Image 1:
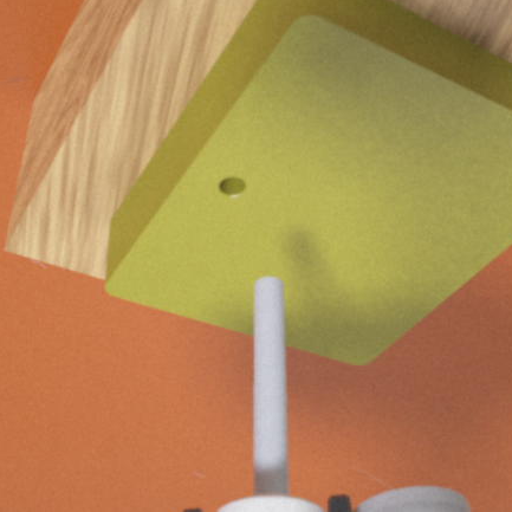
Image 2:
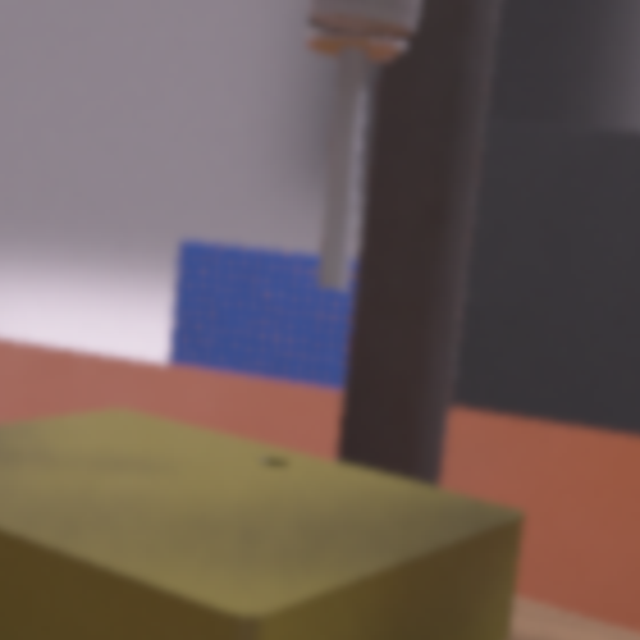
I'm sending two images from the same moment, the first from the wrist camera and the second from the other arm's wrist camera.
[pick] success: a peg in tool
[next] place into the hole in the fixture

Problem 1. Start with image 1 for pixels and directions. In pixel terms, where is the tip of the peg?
(269, 285)
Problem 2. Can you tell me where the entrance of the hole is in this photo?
(232, 187)
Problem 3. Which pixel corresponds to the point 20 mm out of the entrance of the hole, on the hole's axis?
(238, 282)
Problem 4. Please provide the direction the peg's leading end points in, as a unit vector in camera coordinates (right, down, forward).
[0.01, -0.73, 0.69]
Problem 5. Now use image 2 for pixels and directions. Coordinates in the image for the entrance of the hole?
(273, 461)
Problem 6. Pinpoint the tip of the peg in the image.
(332, 288)
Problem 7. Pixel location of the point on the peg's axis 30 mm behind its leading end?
(352, 65)
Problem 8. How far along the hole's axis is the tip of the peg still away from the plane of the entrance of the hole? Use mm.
25.3 mm
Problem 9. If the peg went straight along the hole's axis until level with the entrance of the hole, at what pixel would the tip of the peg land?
(312, 473)
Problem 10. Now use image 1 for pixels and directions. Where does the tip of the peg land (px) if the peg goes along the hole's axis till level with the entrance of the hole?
(256, 161)
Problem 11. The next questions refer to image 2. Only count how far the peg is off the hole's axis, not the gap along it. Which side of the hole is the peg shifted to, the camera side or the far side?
The camera side, 4.2 mm.
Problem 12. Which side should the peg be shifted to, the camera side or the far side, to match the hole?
The far side, 4.2 mm.
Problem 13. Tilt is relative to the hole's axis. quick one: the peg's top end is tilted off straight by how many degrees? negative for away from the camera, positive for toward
-4°
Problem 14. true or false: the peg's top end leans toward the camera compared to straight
false
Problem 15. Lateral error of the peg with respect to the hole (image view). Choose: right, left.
Right
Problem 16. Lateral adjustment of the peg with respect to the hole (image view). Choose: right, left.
Left
